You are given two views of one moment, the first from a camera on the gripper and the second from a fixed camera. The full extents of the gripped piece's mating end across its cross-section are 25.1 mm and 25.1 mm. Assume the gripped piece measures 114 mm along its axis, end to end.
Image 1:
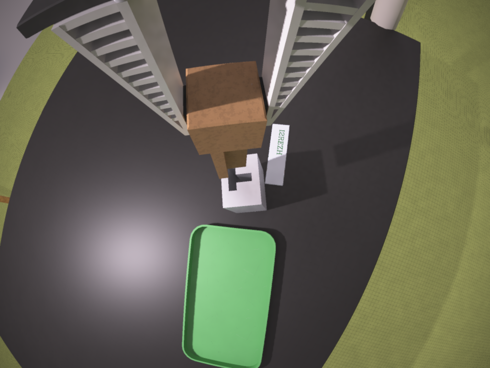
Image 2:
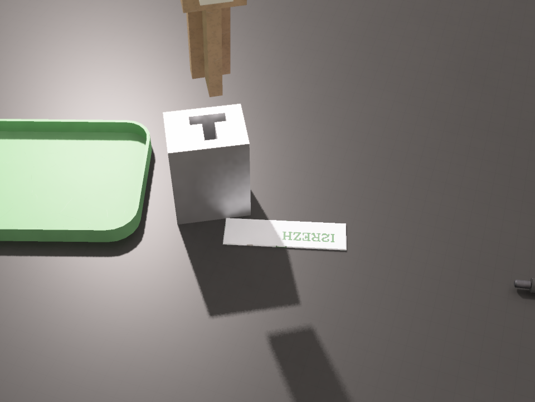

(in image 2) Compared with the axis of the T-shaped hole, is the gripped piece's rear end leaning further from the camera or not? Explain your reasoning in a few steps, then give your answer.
If it were straight, the gripped piece would be seen about 51° from end-on
It's seen about 40° from end-on
Its rear end leans 51 - 40 = 11° nearer to the camera, so its lower end points further from the camera
=> No

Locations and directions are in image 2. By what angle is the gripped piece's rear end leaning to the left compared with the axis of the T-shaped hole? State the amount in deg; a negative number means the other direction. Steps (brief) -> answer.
Lower end at (212, 81)
50 mm back along its center line: (210, 25)
If it were straight, that would be at (208, 15)
The difference has a component of 1.8 px to the right
At about 1.69 px/mm, that's 1.8 / 1.69 = 1.1 mm
Its rear end leans asin(1.1 / 50) = 1° that way, so its lower end points to the left
=> -1
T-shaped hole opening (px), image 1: (239, 178)
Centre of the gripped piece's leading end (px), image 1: (231, 163)
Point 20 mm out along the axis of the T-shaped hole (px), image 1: (236, 173)
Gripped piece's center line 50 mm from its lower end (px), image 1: (229, 142)
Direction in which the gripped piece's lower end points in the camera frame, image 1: [-0.03, 0.21, 0.98]
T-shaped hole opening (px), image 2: (208, 127)
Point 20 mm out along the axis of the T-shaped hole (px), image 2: (207, 104)
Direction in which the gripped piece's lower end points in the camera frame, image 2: [-0.04, 0.52, 0.85]
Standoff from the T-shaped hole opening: 39.5 mm
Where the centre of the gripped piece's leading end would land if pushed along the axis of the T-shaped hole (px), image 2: (215, 126)
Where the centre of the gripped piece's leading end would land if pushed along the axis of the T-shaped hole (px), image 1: (239, 173)
